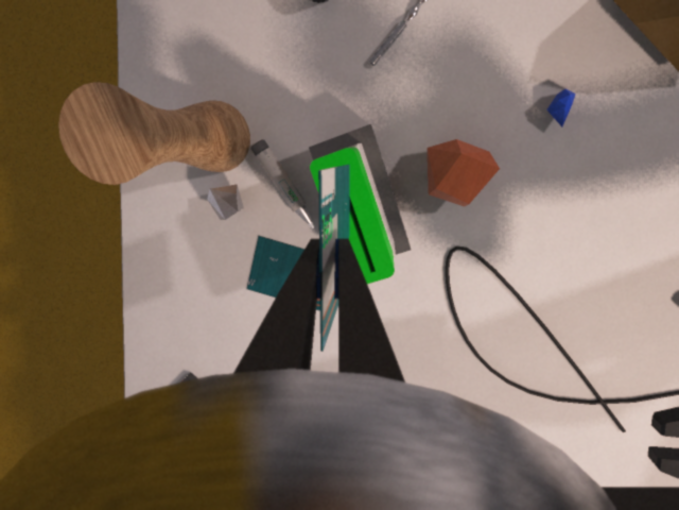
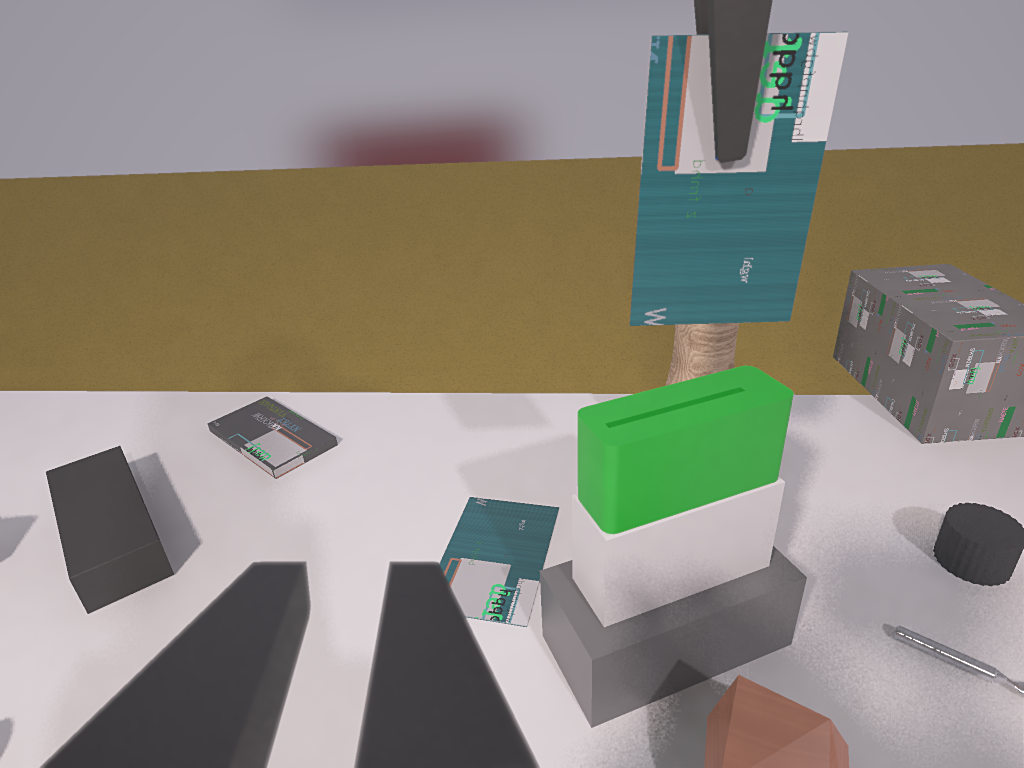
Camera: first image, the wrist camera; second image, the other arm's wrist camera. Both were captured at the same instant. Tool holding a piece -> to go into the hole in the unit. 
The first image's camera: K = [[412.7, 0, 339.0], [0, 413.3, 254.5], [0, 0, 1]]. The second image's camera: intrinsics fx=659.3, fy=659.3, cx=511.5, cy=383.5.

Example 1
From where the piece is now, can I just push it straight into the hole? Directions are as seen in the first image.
No. Tilt the piece's tail end 2.0° down in the image, pivoting on its tip. Roll it 19.5° counterclockwise, as seen from its tail end. Shift the piece 2.8 mm right and 9.4 mm down in the image. Then guide it straight in.
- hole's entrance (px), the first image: x=357, y=227
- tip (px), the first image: x=348, y=220
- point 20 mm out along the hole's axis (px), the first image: x=355, y=234
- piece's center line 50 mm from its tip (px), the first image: x=336, y=241
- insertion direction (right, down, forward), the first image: [0.10, -0.27, 0.96]
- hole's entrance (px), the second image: x=677, y=406
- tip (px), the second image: x=709, y=323
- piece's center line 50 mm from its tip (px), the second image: x=731, y=169
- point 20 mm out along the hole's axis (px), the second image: x=681, y=356
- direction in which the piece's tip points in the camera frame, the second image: [0.02, 0.88, 0.48]
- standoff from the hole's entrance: 30.6 mm
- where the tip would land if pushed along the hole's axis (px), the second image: x=701, y=401
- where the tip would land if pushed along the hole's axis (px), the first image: x=352, y=210
